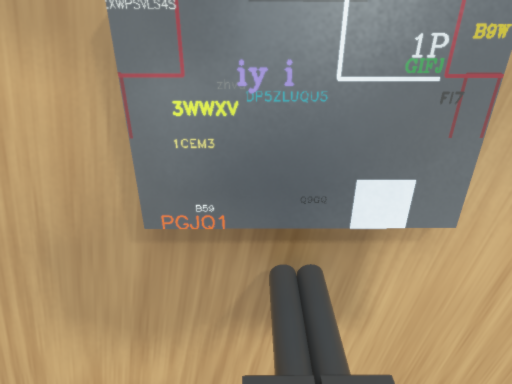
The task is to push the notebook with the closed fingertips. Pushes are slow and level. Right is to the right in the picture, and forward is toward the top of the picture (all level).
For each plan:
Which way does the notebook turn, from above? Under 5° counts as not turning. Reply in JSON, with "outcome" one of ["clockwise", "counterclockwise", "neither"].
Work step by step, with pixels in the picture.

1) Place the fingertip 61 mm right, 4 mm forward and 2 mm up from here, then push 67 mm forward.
Center of mass: (305, 126)
Path: (427, 271) to (467, 130)
Looking along the push, its line passes 61 mm right of the center of mass.
Pushing on the right turns it counterclockwise.
Answer: {"outcome": "counterclockwise"}
